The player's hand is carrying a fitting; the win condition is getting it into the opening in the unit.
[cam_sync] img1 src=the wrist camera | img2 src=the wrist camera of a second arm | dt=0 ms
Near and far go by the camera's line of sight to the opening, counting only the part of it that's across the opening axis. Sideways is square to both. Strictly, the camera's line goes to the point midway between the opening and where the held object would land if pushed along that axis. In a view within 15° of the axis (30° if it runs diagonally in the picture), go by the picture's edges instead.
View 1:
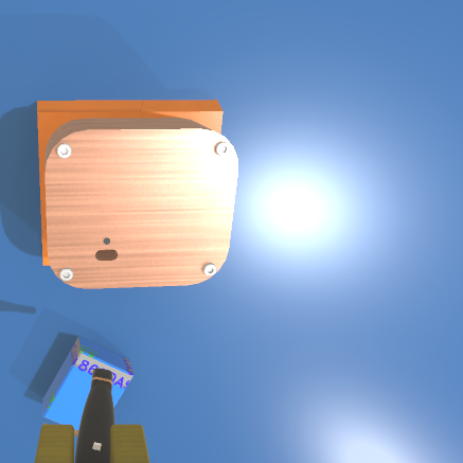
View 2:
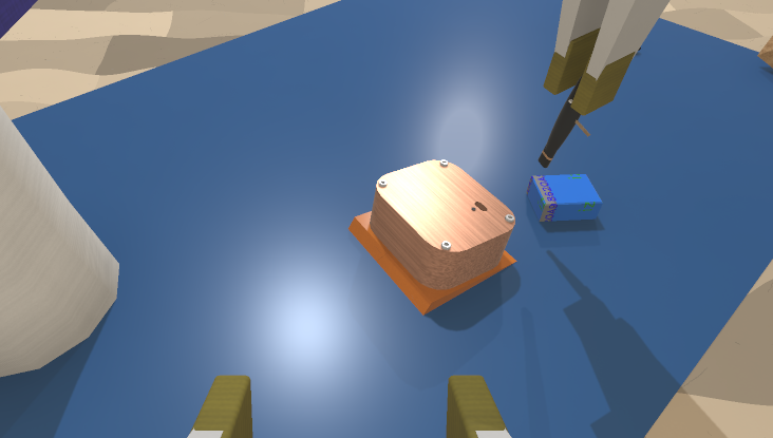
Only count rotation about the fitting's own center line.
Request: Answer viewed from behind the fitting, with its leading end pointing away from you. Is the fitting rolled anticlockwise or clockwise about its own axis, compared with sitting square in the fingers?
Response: Clockwise
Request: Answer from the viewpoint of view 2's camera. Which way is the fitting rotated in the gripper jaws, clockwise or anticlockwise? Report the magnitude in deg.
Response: 11 degrees clockwise
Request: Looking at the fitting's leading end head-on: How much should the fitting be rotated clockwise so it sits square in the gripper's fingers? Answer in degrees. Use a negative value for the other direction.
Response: 11
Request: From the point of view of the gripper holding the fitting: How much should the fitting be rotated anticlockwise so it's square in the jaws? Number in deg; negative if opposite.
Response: 11
